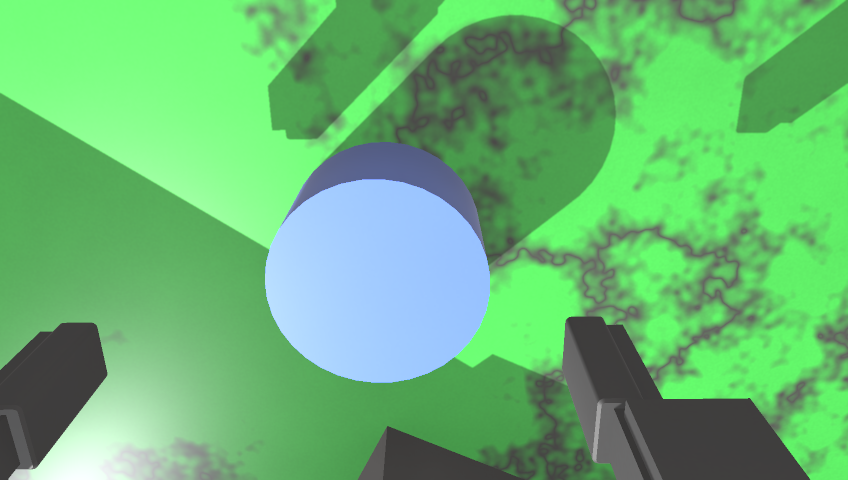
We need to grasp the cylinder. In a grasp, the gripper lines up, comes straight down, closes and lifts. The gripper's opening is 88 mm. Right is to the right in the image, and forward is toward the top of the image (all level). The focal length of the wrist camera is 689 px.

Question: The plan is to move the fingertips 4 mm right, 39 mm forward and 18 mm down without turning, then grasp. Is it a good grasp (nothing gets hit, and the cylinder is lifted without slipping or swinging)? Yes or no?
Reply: No
